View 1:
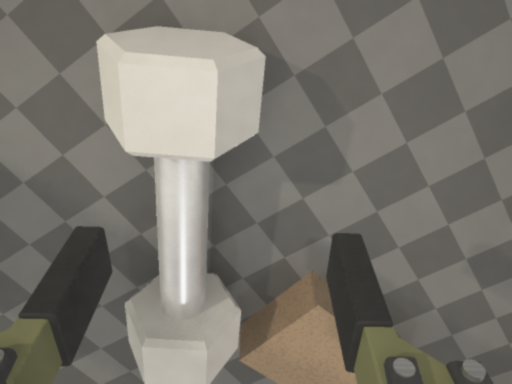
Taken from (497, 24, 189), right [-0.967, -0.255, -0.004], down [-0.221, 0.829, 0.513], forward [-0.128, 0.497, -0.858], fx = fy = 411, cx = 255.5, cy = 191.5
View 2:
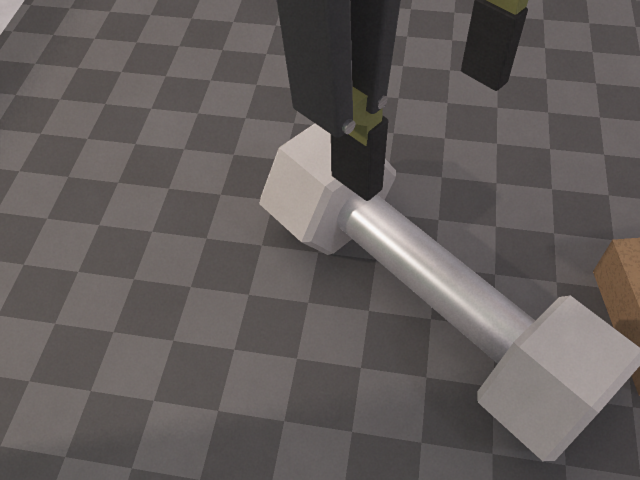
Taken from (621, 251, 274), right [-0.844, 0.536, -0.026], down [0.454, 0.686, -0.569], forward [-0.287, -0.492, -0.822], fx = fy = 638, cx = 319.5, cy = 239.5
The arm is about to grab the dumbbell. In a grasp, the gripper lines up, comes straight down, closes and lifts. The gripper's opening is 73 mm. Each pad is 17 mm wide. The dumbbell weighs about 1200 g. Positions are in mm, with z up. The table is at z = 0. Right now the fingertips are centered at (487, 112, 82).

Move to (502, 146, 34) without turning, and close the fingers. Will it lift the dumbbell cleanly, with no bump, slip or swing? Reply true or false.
false
